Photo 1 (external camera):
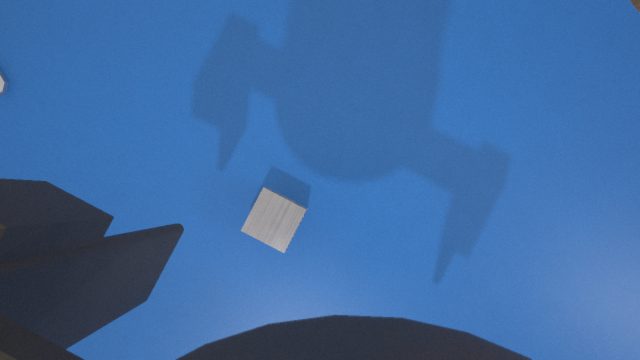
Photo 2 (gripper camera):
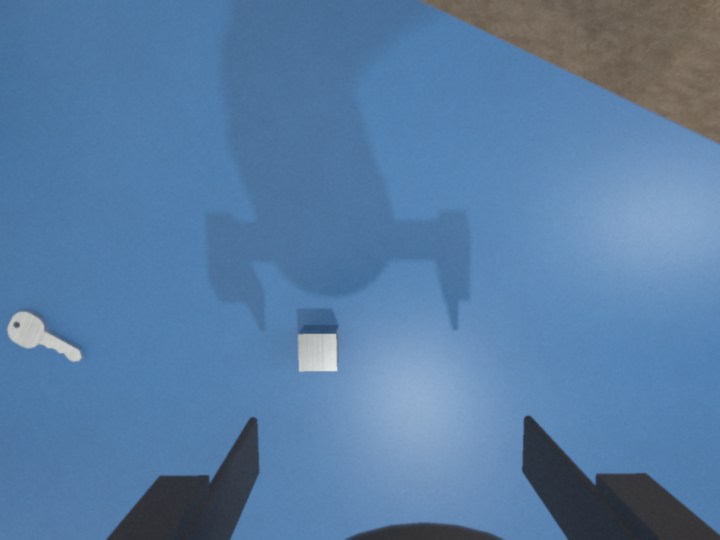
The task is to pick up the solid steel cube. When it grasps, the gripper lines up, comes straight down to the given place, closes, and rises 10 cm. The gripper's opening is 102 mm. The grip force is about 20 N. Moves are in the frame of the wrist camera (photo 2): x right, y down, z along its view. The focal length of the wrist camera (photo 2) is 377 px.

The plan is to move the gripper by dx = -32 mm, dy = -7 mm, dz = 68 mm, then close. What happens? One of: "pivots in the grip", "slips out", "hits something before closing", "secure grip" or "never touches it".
secure grip
